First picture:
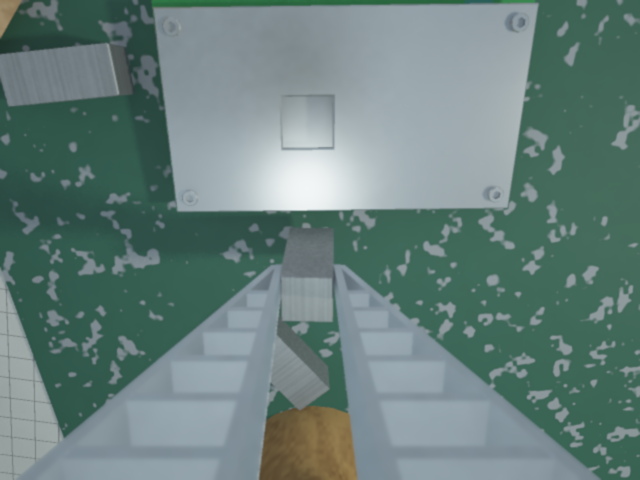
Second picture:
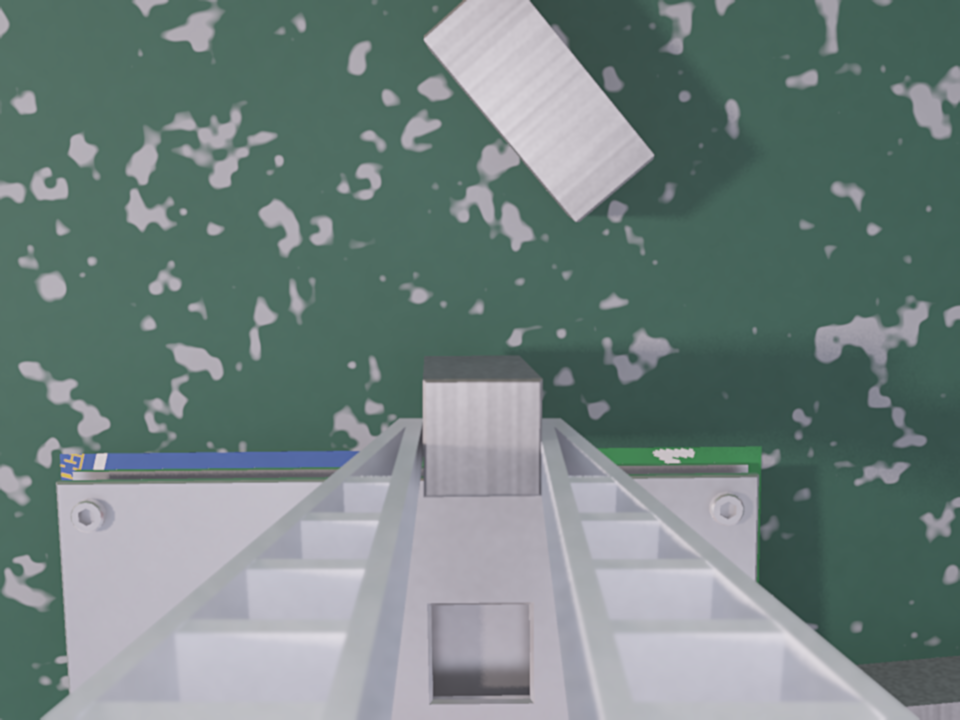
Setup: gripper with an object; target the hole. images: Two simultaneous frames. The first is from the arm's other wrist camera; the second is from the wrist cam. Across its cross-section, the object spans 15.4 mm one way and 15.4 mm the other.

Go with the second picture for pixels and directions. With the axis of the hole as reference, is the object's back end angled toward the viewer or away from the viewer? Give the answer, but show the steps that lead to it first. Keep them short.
Tip at (471, 402)
30 mm back along its center line: (480, 431)
If it were straight, that would be at (469, 439)
The difference has a component of 8.4 px toward the viewer
At about 7.28 px/mm, that's 8.4 / 7.28 = 1.2 mm
Its back end leans asin(1.2 / 30) = 2° that way, so its tip points away from the viewer
=> Toward
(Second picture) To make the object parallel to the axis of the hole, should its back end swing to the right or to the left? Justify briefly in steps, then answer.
Tip at (471, 402)
30 mm back along its center line: (480, 431)
If it were straight, that would be at (469, 439)
The difference has a component of 10.6 px to the right
At about 7.41 px/mm, that's 10.6 / 7.41 = 1.4 mm
Its back end leans asin(1.4 / 30) = 3° that way, so its tip points to the left
=> Left
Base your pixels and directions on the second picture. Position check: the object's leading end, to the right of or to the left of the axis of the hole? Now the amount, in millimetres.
2.2 mm left
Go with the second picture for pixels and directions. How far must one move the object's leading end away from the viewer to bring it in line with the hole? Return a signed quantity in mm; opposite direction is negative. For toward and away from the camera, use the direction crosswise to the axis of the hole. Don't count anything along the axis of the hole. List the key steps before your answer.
Tip at (471, 402), hole at (481, 653)
Gap along the axis ≈ 2.1 mm
Pushed straight in, it lands at (472, 400)
Its miss has a component of 253.0 px toward the viewer
Scale that way ≈ 5.8 px/mm
Offset = 253.0 / 5.8 = 43.6 mm
=> +43.6
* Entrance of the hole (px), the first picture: (307, 123)
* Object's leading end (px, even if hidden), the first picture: (311, 247)
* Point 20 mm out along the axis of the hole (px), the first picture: (307, 133)
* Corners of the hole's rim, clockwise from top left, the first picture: (281, 97), (333, 96), (332, 148), (282, 148)
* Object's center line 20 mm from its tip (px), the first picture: (309, 273)
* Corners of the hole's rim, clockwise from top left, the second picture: (430, 606), (530, 605), (530, 700), (432, 701)
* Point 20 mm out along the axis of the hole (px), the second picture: (480, 706)
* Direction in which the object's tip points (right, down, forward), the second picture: [-0.05, -0.09, 0.99]
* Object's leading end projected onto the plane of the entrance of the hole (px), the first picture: (311, 244)
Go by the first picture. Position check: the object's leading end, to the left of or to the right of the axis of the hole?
Right
